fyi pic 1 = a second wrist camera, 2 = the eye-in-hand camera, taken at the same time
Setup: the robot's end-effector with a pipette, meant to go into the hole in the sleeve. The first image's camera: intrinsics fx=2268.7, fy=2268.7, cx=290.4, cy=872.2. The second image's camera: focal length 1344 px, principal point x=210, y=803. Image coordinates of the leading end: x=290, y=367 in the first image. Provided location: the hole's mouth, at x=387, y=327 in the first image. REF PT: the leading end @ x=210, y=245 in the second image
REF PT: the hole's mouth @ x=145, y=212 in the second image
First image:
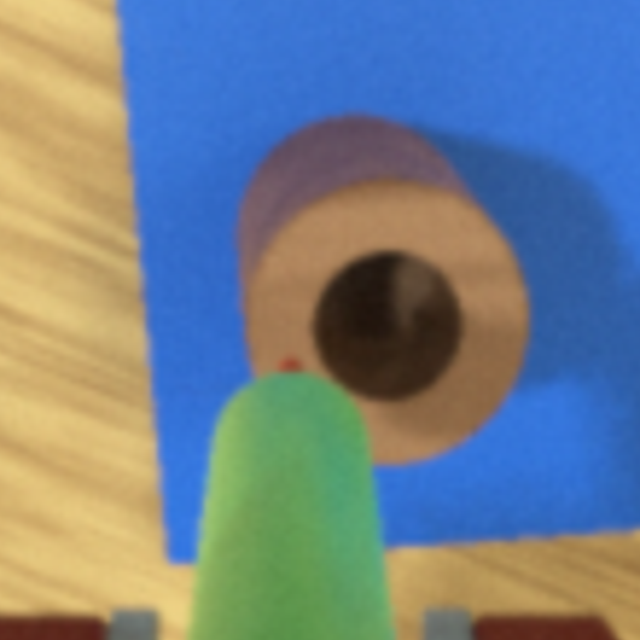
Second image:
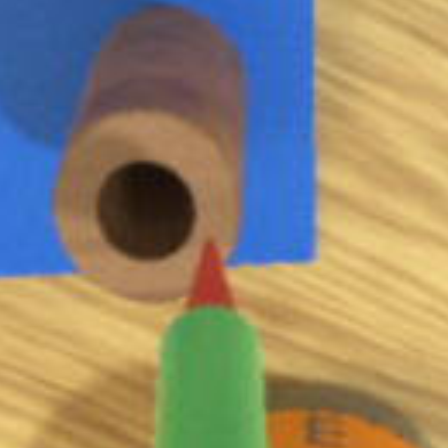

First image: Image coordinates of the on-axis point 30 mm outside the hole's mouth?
x=421, y=416

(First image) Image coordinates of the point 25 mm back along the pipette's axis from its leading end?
x=290, y=446

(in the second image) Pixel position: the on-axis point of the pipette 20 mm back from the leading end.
x=210, y=326

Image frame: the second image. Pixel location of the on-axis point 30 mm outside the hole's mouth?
x=125, y=323

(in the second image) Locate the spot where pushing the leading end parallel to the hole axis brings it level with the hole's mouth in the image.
x=213, y=207

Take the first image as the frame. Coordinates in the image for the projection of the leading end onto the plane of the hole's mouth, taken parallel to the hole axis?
x=285, y=336

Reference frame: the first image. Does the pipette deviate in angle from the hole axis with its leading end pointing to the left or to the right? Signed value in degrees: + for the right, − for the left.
2

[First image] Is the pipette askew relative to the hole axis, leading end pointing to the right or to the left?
right

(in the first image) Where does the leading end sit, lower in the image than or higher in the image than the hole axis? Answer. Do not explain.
lower

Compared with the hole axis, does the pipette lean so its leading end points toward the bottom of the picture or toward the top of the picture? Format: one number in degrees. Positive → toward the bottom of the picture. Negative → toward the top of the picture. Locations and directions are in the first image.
1
